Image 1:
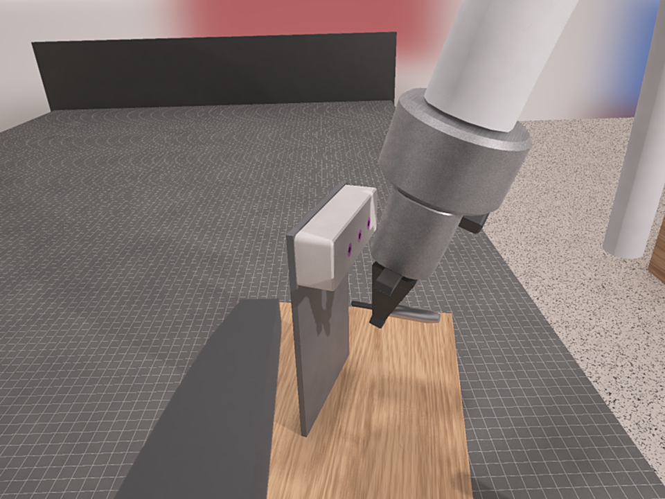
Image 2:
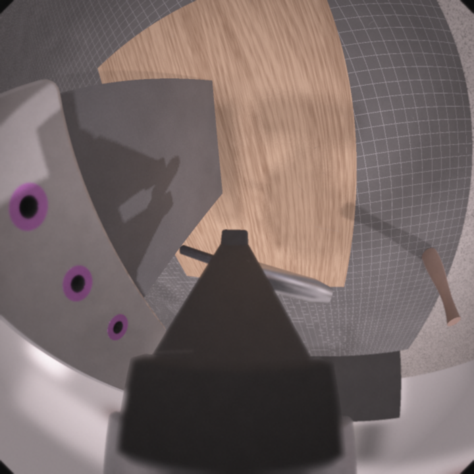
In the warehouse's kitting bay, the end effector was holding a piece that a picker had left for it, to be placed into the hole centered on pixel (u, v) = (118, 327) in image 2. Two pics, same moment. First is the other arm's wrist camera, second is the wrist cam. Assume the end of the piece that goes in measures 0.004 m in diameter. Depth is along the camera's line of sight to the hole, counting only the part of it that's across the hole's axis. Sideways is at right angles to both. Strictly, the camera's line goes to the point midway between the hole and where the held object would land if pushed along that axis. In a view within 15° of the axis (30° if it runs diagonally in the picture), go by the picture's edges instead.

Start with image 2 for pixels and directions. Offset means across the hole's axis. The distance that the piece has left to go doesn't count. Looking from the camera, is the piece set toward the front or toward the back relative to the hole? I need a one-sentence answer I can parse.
It is set toward the back.

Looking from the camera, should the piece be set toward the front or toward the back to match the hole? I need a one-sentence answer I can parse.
It should be set toward the front.

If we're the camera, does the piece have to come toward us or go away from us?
toward us

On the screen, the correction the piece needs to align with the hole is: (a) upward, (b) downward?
(b) downward

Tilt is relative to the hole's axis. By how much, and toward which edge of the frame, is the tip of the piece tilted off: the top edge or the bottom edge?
6° toward the top edge
